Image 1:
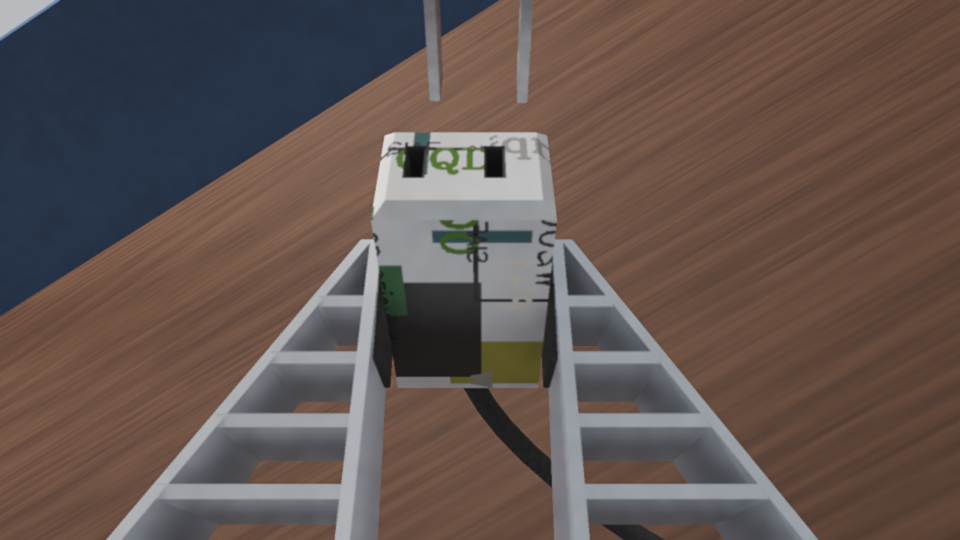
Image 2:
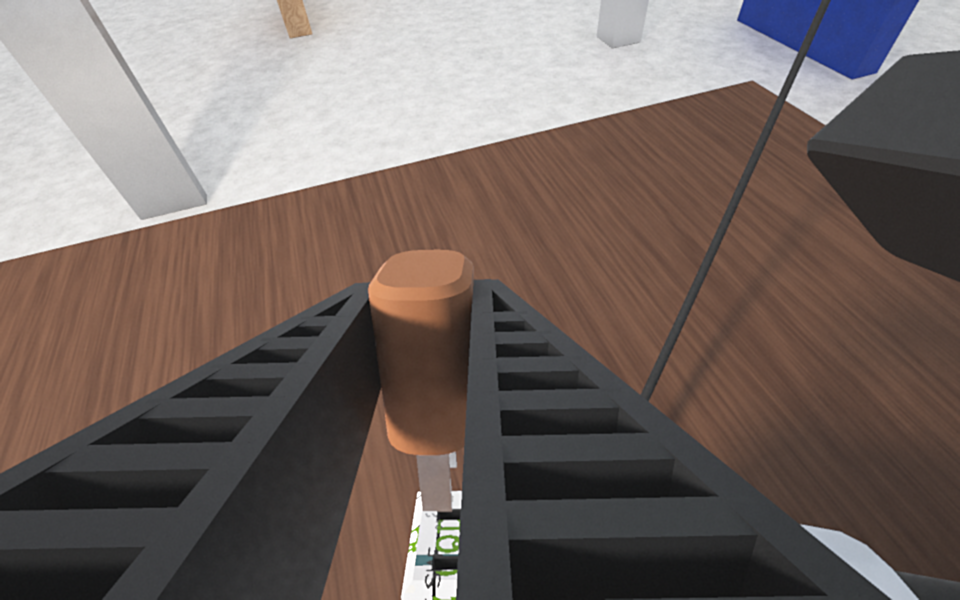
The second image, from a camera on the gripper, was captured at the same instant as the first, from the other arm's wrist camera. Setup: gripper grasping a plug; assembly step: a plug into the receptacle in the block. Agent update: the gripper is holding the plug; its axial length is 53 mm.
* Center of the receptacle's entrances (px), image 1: [454, 161]
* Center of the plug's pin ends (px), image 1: [479, 91]
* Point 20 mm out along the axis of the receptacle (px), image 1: [450, 44]
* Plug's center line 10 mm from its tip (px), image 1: [479, 28]
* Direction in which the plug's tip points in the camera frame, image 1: [0.00, 0.69, 0.73]
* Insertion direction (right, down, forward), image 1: [0.00, 0.69, 0.73]
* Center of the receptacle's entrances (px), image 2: [452, 537]
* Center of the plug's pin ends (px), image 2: [440, 487]
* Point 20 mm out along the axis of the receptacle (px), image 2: [447, 469]
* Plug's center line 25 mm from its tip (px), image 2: [433, 394]
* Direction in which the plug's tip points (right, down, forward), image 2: [0.03, 0.91, 0.40]
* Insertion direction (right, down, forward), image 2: [0.03, 0.91, 0.40]
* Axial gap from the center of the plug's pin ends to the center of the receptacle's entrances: 11.2 mm
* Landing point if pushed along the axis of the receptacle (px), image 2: [443, 523]
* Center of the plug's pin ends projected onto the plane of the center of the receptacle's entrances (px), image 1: [479, 152]
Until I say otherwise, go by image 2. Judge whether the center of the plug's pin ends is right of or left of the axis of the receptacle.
Left
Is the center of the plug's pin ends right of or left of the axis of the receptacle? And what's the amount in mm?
Left, 1.8 mm
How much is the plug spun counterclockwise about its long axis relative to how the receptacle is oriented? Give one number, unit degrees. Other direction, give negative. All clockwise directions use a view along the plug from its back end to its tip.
-2
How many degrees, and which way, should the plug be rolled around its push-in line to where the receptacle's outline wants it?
2° counterclockwise.
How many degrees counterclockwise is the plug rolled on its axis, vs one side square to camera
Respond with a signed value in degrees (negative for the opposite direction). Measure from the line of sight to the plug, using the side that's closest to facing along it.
-10
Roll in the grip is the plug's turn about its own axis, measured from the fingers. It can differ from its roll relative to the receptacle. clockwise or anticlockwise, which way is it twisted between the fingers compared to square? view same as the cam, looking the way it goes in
clockwise
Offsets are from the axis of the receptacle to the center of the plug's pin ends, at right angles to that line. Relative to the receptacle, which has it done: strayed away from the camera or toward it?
away
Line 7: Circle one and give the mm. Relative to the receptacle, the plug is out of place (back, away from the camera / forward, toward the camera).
Back, away from the camera, 4.1 mm
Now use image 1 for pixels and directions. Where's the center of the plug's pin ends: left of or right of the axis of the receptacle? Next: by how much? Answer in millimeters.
Right, 3.9 mm
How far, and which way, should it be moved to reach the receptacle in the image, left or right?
3.9 mm left
